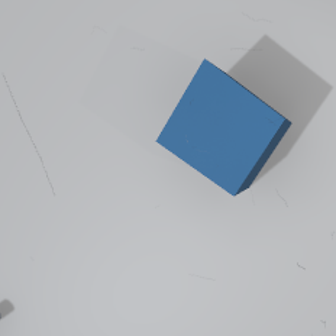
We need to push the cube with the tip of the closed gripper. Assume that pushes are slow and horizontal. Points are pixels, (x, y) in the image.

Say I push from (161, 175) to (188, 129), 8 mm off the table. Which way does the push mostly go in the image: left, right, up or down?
up

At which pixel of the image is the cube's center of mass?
(229, 131)

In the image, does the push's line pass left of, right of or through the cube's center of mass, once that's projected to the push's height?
Left of it

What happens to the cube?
It slides, and turns clockwise by about 25° (seen from above).
